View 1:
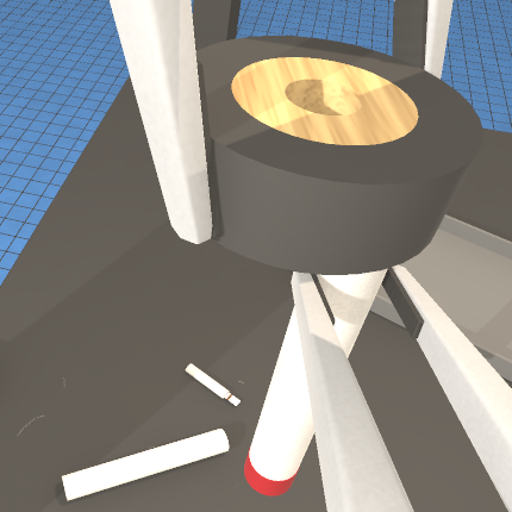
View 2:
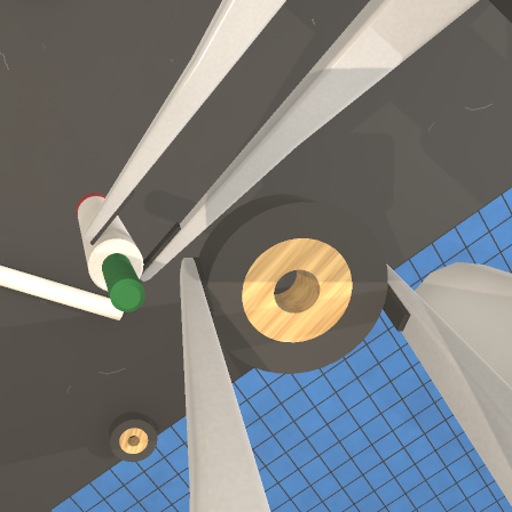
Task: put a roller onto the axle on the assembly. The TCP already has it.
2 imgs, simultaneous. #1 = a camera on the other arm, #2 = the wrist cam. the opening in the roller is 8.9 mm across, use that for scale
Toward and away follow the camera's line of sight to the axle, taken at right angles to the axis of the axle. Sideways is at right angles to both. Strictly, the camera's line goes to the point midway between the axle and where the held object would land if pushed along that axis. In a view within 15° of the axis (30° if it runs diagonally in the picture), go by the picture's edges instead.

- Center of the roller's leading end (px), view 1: (296, 186)
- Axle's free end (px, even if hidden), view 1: (403, 115)
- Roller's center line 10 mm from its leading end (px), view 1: (317, 117)
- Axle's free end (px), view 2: (128, 297)
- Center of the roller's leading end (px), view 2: (276, 274)
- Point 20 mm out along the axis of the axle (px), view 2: (140, 329)
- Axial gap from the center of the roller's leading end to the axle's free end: 2.5 mm
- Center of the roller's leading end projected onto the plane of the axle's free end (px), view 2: (271, 271)
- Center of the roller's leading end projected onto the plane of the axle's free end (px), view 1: (292, 202)
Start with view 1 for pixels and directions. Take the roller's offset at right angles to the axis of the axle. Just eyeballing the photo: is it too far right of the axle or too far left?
It's too far left.
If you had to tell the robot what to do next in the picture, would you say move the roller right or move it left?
I'd say move it right.
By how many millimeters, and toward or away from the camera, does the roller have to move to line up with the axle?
30.2 mm away from the camera.
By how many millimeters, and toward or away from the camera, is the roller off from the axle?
30.2 mm toward the camera.
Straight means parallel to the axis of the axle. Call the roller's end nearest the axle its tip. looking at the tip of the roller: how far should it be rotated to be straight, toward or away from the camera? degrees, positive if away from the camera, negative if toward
+2°
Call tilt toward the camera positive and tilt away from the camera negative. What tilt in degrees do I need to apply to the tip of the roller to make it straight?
-2°
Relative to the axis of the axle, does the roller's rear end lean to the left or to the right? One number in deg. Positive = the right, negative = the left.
1
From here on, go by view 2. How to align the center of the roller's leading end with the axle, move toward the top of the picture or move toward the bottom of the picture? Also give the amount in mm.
5.5 mm down
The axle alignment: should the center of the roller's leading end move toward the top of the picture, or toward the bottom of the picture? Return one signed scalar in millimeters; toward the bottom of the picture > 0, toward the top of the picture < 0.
5.5
